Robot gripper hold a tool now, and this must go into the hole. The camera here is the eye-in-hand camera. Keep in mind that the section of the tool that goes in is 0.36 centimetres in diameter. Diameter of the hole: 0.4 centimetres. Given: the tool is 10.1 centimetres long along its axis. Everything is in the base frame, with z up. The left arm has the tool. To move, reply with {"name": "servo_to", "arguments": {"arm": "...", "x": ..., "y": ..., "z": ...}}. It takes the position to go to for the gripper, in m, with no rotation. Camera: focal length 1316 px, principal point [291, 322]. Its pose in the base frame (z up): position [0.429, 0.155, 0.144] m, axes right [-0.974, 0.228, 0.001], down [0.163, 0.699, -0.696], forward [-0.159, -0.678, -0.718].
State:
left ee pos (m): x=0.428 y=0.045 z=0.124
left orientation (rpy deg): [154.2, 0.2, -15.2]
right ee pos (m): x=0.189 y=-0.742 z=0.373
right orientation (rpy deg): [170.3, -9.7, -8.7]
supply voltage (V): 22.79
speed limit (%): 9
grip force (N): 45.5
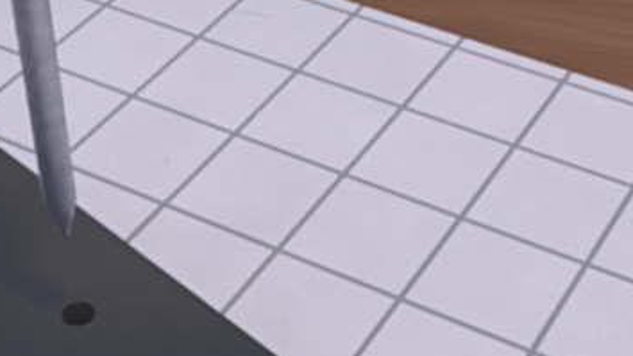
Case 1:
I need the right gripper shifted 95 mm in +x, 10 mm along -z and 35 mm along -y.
{"name": "servo_to", "arguments": {"arm": "right", "x": 0.284, "y": -0.777, "z": 0.363}}
